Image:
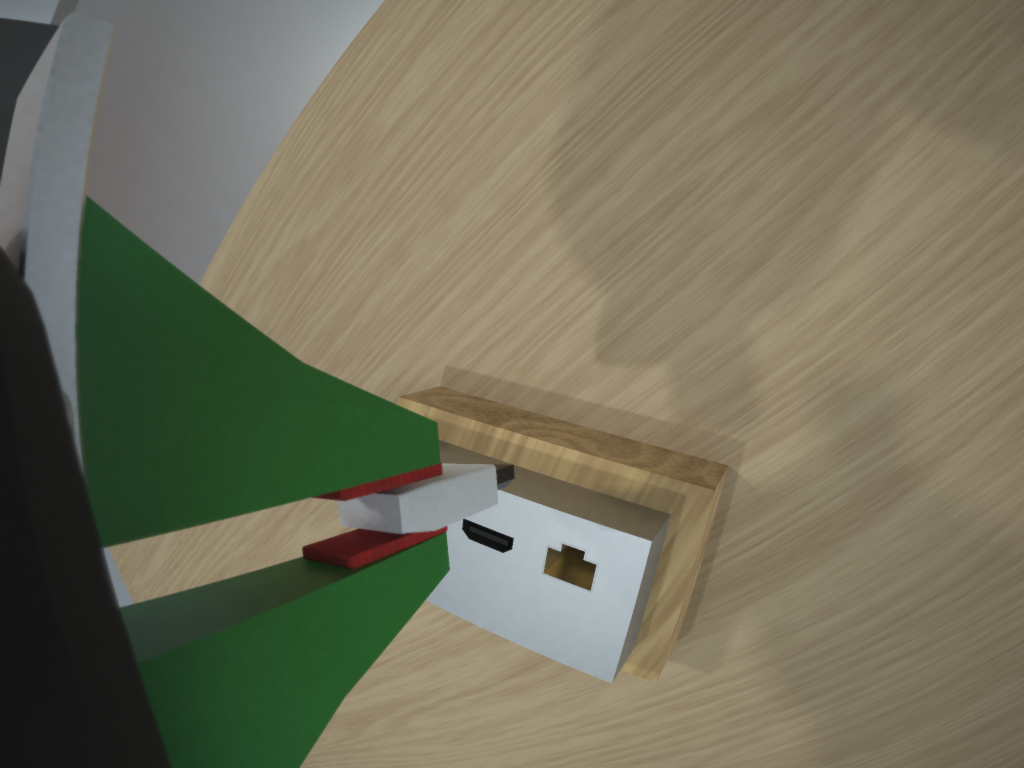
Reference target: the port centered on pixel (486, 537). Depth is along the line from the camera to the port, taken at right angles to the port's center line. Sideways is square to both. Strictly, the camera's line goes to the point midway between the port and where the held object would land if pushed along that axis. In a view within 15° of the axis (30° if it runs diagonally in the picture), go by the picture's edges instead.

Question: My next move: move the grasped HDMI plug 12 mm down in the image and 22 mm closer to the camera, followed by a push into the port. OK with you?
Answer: No. That move goes the wrong way. Swing the grasped HDMI plug's rear end 5° down in the image and 5° farther from the camera, pivoting on its leading end. Turn it 16° clockwise, as seen from its rear end. Shift the grasped HDMI plug 12 mm down in the image and 22 mm farther from the camera. Then guide it straight in.
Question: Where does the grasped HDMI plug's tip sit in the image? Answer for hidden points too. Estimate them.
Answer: [484, 475]
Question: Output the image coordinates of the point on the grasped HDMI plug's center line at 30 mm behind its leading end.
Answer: [385, 506]
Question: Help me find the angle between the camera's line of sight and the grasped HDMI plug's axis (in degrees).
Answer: 33°
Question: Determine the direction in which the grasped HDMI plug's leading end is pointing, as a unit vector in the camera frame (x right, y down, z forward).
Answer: [0.48, -0.03, 0.88]
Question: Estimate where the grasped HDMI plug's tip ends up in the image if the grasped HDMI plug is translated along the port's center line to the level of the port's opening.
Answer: [523, 454]
